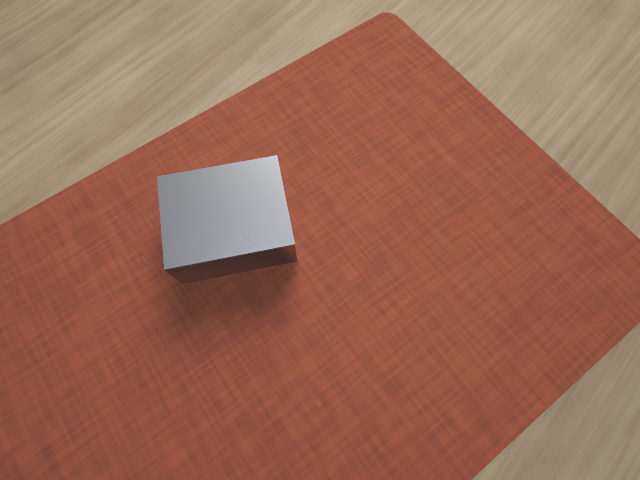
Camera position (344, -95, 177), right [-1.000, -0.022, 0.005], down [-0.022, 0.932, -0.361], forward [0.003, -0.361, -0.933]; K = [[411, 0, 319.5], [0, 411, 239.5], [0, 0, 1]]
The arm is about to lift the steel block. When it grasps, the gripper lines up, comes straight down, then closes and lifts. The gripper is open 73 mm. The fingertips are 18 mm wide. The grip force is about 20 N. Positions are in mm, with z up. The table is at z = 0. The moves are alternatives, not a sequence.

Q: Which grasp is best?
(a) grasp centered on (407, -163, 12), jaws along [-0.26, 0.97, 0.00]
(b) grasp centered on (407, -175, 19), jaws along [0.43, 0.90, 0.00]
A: (a)

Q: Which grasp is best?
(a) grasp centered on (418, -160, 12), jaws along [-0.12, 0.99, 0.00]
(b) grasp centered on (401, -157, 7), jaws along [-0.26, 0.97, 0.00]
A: (b)

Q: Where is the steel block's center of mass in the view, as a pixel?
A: (229, 220)

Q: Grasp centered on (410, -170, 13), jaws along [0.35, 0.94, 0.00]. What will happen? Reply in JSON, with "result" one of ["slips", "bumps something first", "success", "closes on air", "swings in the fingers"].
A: {"result": "slips"}

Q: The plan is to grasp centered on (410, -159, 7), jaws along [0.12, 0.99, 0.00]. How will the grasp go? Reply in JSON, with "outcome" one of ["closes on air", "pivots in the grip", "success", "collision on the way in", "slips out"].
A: {"outcome": "slips out"}

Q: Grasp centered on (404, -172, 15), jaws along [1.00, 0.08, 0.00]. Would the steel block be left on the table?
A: Yes

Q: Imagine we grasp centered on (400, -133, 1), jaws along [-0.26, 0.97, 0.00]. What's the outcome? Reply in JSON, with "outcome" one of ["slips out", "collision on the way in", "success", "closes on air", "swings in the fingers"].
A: {"outcome": "collision on the way in"}

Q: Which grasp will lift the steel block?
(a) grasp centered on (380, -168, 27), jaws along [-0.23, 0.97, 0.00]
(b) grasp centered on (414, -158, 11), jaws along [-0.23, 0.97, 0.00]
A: (b)
